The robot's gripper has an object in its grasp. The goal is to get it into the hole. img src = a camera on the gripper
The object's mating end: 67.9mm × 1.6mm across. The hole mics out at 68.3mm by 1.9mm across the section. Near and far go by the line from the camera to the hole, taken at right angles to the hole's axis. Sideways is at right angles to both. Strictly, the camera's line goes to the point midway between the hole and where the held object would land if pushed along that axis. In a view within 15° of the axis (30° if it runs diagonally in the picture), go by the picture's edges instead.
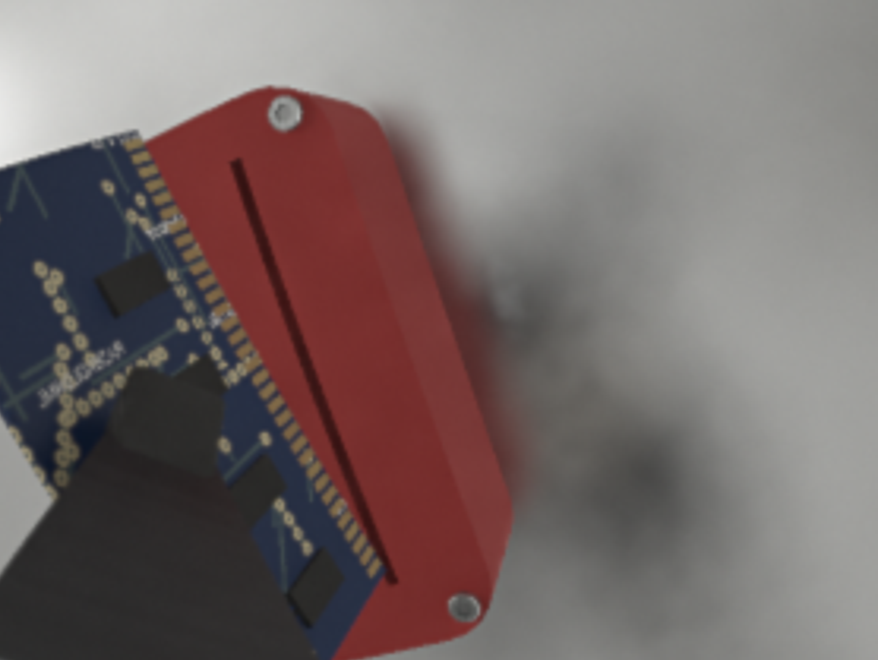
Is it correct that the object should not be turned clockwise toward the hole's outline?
No

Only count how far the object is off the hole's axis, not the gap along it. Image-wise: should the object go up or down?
Down

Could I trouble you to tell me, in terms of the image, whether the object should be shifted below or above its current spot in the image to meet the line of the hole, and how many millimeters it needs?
Below, 6.4 mm

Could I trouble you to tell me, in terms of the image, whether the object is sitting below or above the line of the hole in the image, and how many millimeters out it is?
Above, 6.4 mm

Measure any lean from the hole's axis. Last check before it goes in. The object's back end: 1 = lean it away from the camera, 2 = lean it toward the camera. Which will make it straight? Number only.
2

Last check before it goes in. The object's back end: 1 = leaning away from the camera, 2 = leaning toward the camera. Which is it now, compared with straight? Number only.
1

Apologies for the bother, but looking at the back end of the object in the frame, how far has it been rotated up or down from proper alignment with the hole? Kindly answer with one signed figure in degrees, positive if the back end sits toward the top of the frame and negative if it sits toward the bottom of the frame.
-5°

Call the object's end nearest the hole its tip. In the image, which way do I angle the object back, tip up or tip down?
Tip down

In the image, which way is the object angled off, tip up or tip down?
Tip up

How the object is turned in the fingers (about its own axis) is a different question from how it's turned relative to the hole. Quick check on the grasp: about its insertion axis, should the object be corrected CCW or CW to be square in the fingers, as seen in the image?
CCW
